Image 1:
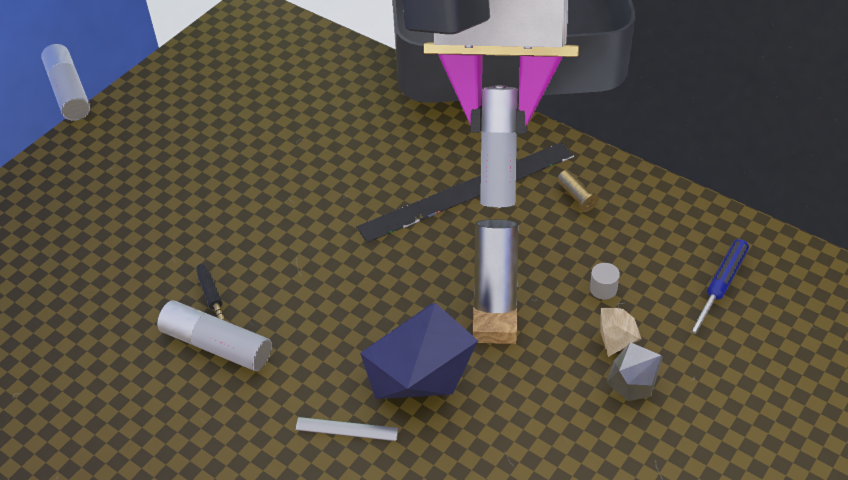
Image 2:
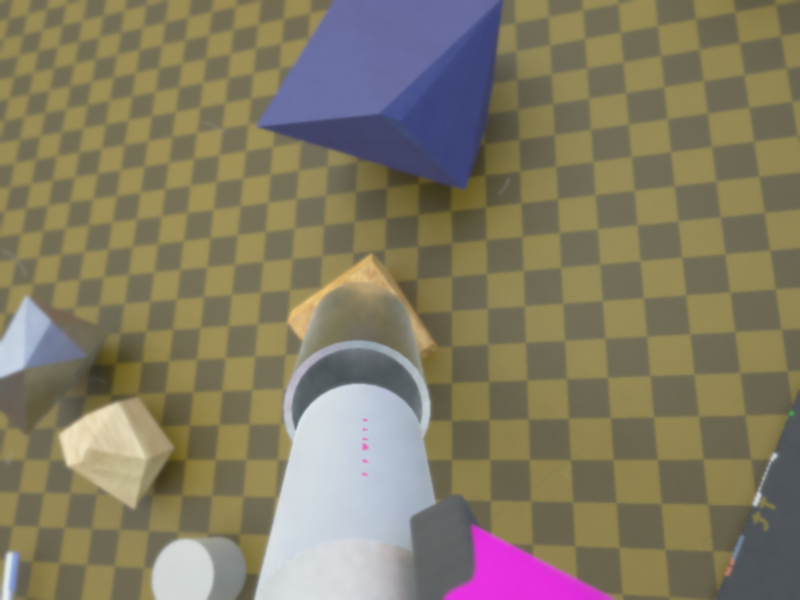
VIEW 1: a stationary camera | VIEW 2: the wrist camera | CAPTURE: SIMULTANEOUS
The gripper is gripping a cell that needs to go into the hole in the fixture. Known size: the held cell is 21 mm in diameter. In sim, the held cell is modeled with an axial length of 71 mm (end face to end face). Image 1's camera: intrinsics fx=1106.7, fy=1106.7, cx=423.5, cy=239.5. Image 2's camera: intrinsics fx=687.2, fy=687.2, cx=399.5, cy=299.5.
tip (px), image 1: [497, 204]
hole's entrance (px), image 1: [497, 223]
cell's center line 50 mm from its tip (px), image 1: [499, 121]
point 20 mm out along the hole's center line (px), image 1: [497, 191]
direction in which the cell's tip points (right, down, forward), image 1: [0.00, 0.97, 0.22]
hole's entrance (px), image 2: [357, 410]
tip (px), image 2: [359, 443]
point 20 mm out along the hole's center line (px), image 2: [355, 460]
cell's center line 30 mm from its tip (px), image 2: [356, 548]
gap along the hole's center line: 1.2 cm
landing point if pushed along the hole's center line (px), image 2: [360, 415]
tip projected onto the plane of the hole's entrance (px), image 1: [497, 223]
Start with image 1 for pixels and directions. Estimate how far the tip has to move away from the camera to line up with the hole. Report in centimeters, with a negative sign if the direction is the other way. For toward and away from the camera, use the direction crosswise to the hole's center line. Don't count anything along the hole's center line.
-0.1
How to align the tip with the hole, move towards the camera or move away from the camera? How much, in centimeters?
towards, 0.1 cm
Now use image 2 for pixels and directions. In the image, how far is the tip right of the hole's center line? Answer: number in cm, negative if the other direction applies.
+0.1
